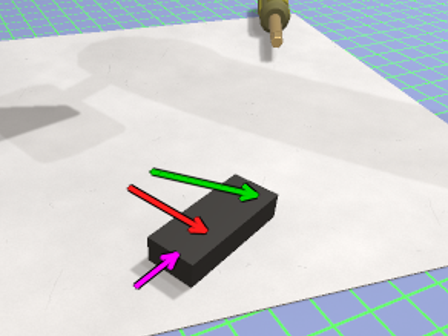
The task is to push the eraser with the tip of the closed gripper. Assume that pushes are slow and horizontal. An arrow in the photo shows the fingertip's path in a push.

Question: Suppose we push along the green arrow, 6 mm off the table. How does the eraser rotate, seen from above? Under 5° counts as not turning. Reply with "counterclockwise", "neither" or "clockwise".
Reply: clockwise
